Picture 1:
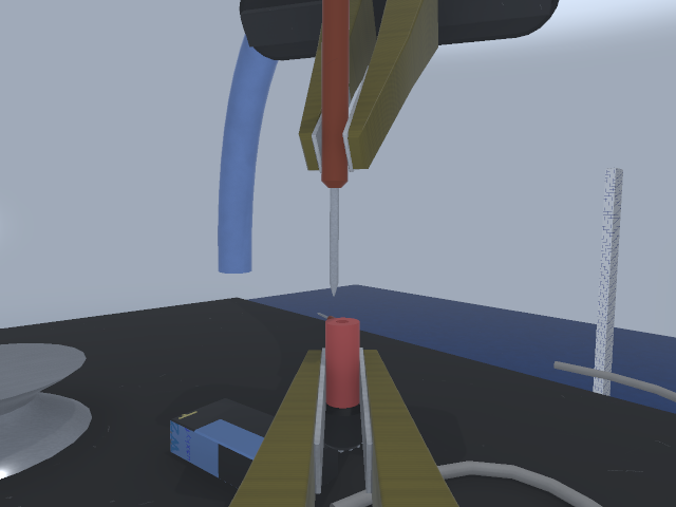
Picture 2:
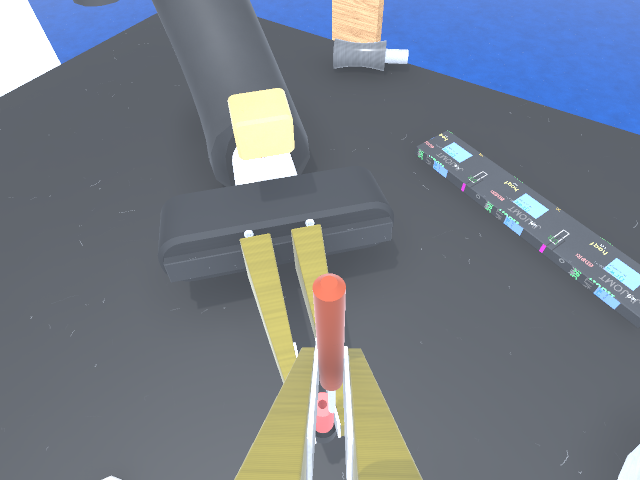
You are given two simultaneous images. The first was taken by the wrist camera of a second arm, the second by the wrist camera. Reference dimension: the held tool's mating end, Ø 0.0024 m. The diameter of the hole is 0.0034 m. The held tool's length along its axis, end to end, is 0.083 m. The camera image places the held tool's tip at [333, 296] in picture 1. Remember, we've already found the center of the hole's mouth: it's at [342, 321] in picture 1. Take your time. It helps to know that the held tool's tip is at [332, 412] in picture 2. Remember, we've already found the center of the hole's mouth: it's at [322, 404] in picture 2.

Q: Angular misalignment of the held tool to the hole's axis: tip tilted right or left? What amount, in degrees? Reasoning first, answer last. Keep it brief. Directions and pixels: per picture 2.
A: Tip at [332, 412]
50 mm back along its center line: [330, 351]
If it were straight, that would be at [333, 352]
The difference has a component of 3.3 px left
At about 3.79 px/mm, that's 3.3 / 3.79 = 0.9 mm
Its tail end leans asin(0.9 / 50) = 1° that way, so its tip points right
=> Right, 1°

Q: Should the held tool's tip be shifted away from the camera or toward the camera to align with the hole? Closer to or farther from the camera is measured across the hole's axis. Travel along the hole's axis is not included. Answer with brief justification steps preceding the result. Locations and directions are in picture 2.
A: Picture 2: tip at [332, 412], hole at [322, 404]
Picture 1: tip at [333, 296], hole at [342, 321]
Let g be the gap along the axis, d the offset away from picture 2's camera, and s the offset to the right in picture 2
s ≈ 3.5 mm
In picture 2 it looks -2.9 mm out along the axis: 0.31 g + 0.95 d - 0.03 s = -2.9
In picture 1 it looks 6.7 mm out along the axis: 0.97 g - 0.23 d + 0.06 s = 6.7
Solving: g = 5.6 mm, d = -4.8 mm
=> Away

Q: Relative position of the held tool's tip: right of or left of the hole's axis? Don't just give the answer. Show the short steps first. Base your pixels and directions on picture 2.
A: Tip at [332, 412], hole at [322, 404]
Gap along the axis ≈ 5.6 mm
Pushed straight in, it lands at [331, 417]
Its miss has a component of 9.5 px right
Scale that way ≈ 2.73 px/mm
Offset = 9.5 / 2.73 = 3.5 mm
=> Right

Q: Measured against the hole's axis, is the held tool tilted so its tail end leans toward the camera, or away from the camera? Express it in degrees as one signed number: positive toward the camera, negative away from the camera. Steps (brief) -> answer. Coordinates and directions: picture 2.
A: Tip at [332, 412]
50 mm back along its center line: [330, 351]
If it were straight, that would be at [333, 352]
The difference has a component of 1.2 px away from the camera
At about 3.56 px/mm, that's 1.2 / 3.56 = 0.3 mm
Its tail end leans asin(0.3 / 50) = 0° that way
=> 0

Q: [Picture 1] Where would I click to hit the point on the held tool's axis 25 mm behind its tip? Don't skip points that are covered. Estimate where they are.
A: [334, 203]

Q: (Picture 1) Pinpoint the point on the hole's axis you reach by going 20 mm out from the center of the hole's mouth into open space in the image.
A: [341, 244]

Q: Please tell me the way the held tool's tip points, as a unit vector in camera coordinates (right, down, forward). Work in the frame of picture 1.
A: [-0.01, 0.99, 0.10]

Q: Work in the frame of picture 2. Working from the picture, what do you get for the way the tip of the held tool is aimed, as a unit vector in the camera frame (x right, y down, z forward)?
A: [0.03, 0.63, 0.78]

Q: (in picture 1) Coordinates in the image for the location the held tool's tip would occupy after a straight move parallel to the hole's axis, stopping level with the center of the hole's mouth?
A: [334, 316]

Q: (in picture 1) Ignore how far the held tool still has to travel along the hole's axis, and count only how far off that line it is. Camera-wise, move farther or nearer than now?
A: Nearer

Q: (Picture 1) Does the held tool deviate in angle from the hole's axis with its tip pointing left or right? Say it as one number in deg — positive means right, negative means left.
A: -1

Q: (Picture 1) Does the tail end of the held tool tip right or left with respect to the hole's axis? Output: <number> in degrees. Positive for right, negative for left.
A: 1
